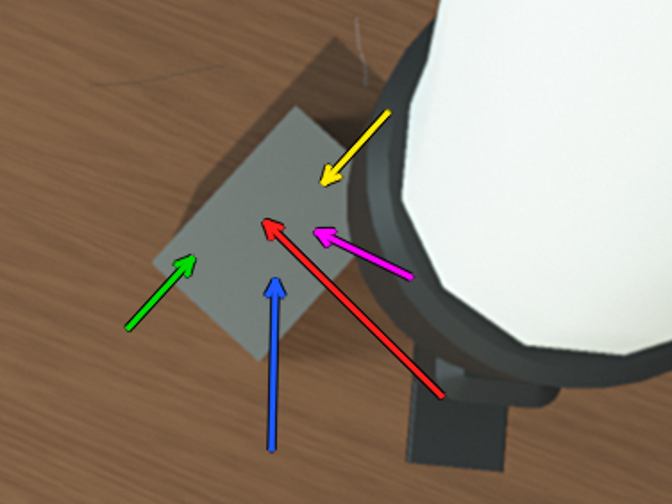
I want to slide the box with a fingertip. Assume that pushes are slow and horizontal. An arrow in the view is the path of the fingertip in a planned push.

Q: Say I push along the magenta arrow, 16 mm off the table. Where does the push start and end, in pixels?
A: From [410, 277] to [317, 231]

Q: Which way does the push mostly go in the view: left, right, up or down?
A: left

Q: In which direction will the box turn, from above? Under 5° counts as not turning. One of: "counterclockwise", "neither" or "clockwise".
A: counterclockwise
